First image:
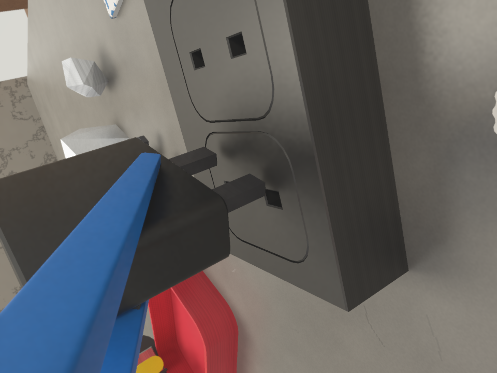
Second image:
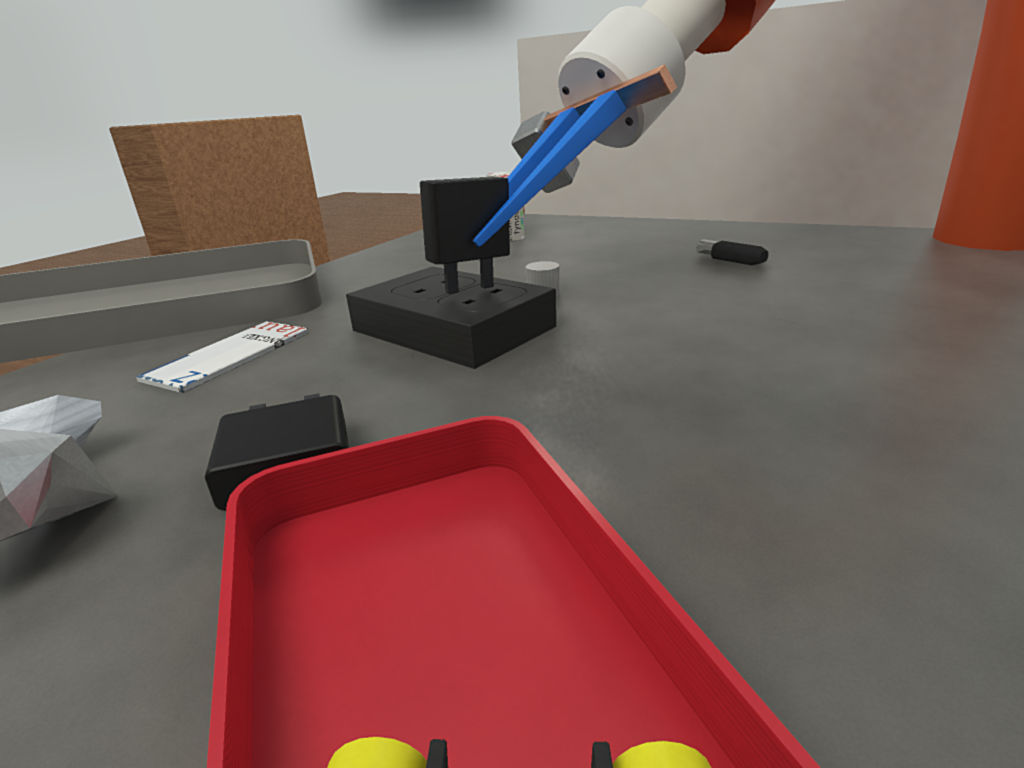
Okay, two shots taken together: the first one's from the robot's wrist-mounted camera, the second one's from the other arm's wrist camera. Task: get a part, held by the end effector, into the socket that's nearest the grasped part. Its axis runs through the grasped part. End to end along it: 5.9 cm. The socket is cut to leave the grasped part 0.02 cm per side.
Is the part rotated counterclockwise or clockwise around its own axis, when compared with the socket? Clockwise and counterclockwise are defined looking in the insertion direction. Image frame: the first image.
Clockwise
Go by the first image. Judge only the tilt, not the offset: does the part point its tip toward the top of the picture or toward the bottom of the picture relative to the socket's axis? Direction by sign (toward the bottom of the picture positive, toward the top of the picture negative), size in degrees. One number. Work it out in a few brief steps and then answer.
Tip at (233, 168)
50 mm back along its center line: (51, 241)
If it were straight, that would be at (49, 239)
The difference has a component of 3.6 px toward the bottom of the picture
At about 4.5 px/mm, that's 3.6 / 4.5 = 0.8 mm
Its back end leans asin(0.8 / 50) = 1° that way, so its tip points toward the top of the picture
Answer: -1
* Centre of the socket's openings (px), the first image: (250, 193)
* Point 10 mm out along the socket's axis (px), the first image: (220, 206)
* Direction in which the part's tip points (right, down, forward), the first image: [0.78, -0.34, 0.52]
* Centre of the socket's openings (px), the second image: (482, 296)
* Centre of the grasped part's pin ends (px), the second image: (470, 290)
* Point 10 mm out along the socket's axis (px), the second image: (481, 278)
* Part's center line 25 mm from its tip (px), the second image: (467, 244)
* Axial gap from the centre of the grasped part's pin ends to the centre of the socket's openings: 2.5 mm
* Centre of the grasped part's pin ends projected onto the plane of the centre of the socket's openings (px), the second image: (470, 294)
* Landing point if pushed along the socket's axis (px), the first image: (241, 165)
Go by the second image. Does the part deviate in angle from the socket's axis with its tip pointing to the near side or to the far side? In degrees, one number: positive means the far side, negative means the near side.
-3
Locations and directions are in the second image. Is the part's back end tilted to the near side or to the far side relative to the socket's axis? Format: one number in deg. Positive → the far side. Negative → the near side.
3
